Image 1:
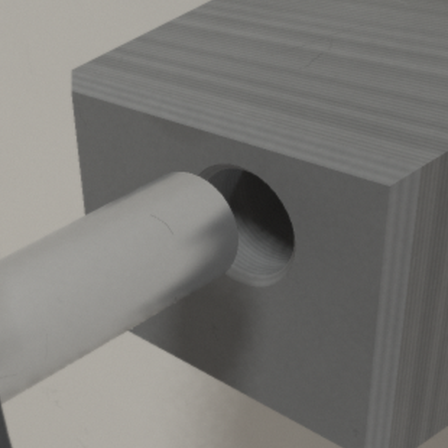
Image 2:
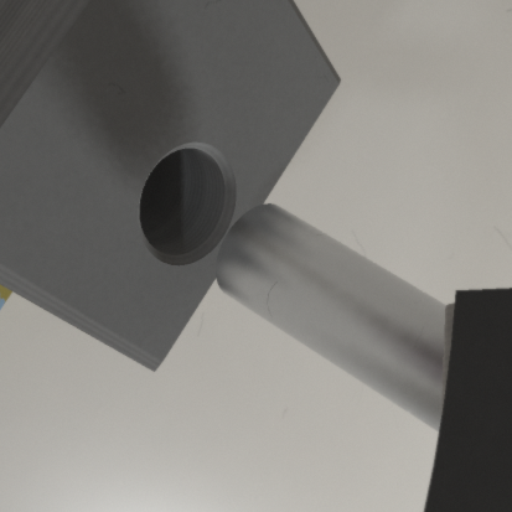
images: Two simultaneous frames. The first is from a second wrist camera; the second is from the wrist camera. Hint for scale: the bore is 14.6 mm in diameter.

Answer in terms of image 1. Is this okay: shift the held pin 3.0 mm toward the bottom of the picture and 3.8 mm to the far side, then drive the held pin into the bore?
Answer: No. Tilt the held pin's rear end 7° to the far side, pivoting on its tip. Then make that move, and guide it straight in.
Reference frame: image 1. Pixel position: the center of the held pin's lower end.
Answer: (188, 227)
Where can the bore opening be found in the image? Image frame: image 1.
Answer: (239, 226)
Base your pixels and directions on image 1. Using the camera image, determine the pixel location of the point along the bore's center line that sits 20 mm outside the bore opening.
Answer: (116, 298)
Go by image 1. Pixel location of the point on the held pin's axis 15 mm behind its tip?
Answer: (98, 276)
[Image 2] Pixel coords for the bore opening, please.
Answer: (190, 205)
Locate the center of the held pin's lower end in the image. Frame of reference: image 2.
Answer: (254, 251)
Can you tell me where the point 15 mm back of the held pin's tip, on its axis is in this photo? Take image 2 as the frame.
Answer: (339, 304)
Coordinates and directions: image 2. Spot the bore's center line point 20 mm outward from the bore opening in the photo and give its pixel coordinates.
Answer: (303, 257)
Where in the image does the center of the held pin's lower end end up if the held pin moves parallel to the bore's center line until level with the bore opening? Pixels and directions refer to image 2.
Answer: (206, 229)
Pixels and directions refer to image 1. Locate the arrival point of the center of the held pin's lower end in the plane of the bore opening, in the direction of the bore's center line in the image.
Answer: (244, 195)
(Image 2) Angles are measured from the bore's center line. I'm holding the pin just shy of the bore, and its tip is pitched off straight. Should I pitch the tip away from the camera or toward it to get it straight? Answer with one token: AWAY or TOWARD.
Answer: AWAY
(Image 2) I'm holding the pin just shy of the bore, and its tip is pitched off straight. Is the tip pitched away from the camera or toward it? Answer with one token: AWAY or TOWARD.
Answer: TOWARD
